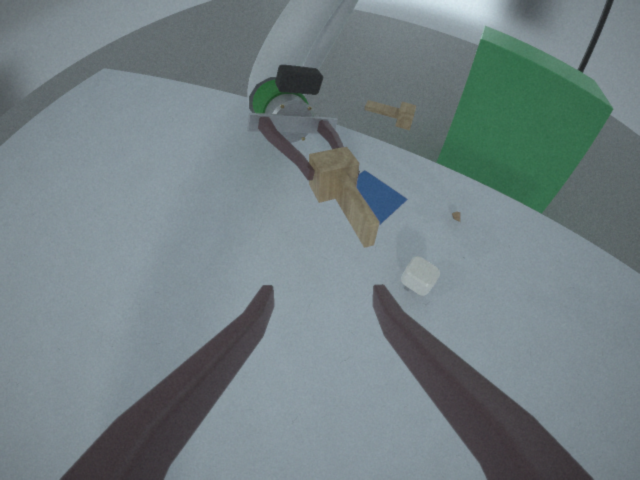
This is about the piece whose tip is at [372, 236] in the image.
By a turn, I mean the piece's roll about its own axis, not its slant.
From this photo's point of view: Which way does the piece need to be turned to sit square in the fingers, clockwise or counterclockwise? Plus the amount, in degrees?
Clockwise, 14 degrees
